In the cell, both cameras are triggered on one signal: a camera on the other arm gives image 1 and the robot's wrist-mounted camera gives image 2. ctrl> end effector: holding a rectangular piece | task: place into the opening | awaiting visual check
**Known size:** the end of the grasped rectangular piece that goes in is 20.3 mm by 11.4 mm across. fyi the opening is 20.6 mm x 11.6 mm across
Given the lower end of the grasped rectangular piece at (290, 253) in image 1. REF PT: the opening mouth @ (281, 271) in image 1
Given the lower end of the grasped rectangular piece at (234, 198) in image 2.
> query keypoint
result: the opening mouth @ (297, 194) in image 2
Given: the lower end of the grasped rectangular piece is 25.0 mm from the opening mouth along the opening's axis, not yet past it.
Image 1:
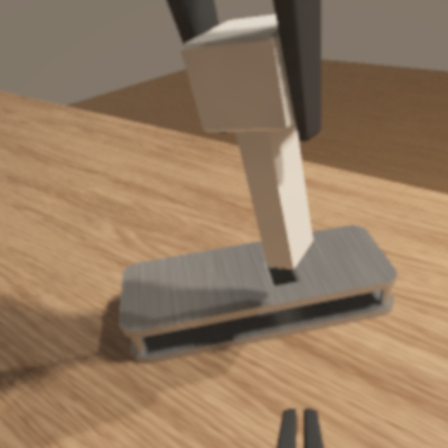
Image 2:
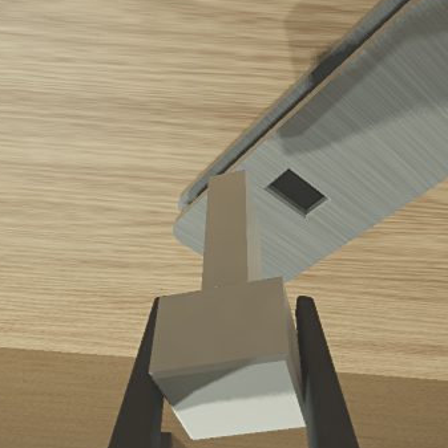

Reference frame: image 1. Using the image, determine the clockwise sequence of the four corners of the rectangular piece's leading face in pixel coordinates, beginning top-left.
(288, 240), (311, 241), (293, 269), (269, 266)
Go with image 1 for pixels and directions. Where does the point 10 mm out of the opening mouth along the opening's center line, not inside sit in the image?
(279, 252)
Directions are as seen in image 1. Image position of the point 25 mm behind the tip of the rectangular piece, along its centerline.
(279, 192)
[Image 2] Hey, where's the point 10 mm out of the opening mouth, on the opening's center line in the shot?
(298, 212)
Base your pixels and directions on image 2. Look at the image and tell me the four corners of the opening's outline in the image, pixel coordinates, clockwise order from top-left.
(266, 188), (289, 170), (328, 200), (306, 216)
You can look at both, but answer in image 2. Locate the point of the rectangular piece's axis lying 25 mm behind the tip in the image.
(234, 252)
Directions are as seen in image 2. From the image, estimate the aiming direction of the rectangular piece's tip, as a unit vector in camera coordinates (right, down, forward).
[0.00, -0.70, 0.71]
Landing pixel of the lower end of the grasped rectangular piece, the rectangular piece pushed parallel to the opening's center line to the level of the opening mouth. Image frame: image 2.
(239, 151)
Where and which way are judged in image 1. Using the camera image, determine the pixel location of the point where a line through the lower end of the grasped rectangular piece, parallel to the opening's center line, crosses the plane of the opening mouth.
(295, 305)
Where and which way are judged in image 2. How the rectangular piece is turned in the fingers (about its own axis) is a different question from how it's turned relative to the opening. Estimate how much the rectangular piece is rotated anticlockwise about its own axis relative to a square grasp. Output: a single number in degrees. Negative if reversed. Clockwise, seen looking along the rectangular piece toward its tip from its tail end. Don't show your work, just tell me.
14
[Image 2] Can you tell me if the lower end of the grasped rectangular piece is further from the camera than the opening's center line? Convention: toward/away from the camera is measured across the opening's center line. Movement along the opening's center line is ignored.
No
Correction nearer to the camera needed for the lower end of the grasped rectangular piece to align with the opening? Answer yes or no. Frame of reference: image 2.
No
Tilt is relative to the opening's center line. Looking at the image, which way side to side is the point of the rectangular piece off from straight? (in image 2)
Left
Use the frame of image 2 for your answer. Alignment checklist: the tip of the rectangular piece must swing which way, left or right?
right
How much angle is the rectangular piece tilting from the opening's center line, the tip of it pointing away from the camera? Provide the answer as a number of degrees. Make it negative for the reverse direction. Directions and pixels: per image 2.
4
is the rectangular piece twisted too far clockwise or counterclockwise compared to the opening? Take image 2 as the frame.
clockwise
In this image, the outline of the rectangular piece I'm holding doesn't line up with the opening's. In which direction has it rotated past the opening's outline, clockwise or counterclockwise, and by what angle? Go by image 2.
Clockwise, 36°.
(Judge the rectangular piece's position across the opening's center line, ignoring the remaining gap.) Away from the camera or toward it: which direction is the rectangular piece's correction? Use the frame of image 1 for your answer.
Away from the camera.
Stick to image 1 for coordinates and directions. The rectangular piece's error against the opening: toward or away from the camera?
Toward
